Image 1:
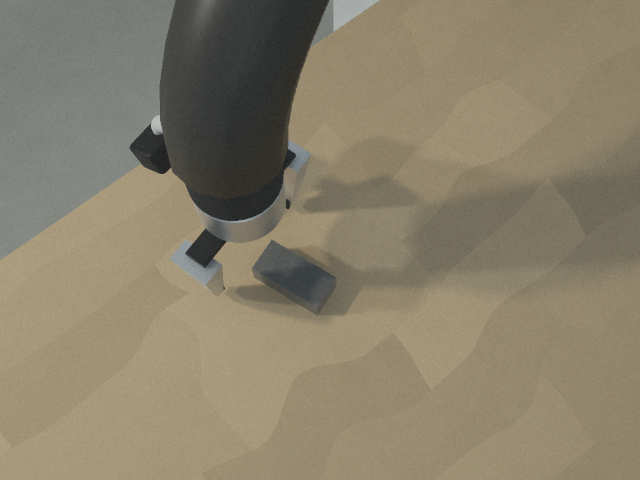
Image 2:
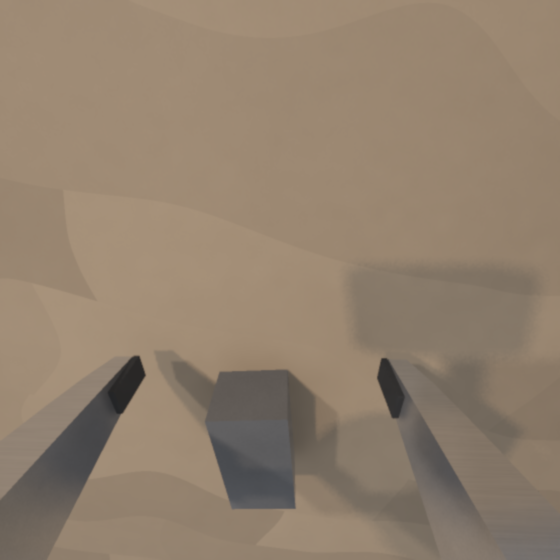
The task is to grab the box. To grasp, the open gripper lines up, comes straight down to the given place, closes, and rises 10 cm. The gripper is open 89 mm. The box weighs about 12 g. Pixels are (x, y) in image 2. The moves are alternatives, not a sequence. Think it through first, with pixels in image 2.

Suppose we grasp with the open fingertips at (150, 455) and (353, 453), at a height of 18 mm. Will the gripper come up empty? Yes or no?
Way in: clear.
The fingers overlap it by 6 mm from their tips.
Width at the pads: 29 mm
Once gripped, the pads press on it head-on.
Weight: about 12 g
Center of mass: (258, 442), 1 mm horizontally from the middle of where it's gripped
The pads can hold that.
Answer: No

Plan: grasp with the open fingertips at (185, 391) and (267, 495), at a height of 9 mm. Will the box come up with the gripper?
Way in: clear.
The fingers overlap it by 15 mm from their tips.
They meet a corner or a slope.
That's too steep for friction to hold.
Answer: No
